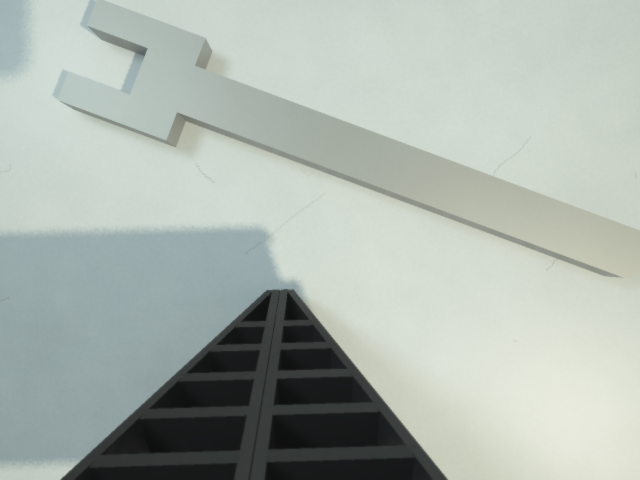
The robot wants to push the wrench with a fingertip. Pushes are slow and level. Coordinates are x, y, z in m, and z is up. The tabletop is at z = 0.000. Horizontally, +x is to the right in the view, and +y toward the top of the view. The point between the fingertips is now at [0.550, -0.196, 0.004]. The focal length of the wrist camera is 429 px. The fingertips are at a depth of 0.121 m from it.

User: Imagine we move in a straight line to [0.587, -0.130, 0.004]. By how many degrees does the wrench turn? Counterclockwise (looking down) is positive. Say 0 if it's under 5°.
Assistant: 26

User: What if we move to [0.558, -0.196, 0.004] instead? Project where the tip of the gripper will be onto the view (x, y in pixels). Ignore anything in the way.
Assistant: [308, 311]
